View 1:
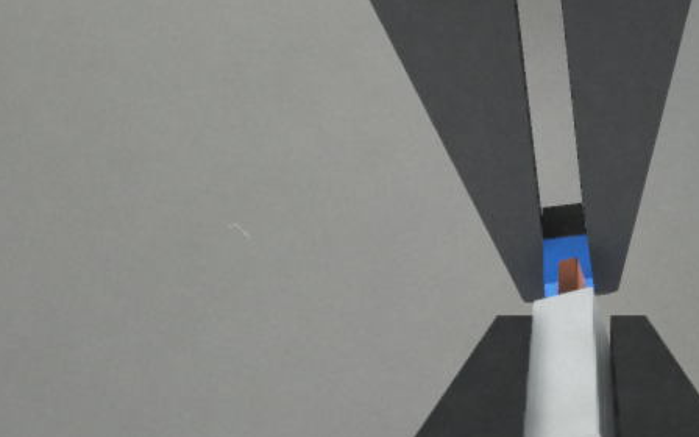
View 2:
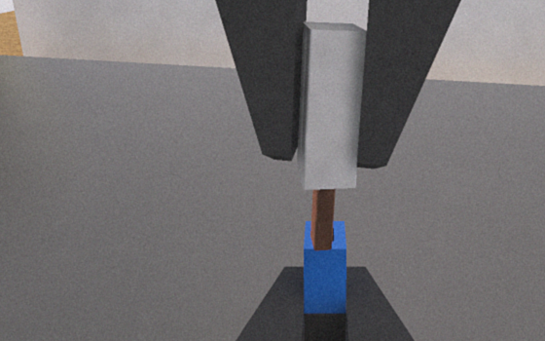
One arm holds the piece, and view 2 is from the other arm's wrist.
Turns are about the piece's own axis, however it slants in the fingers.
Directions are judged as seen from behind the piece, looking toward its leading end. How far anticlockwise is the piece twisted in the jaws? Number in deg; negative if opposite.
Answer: +16
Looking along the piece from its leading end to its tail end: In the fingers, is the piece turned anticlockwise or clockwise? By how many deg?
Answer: 16° clockwise
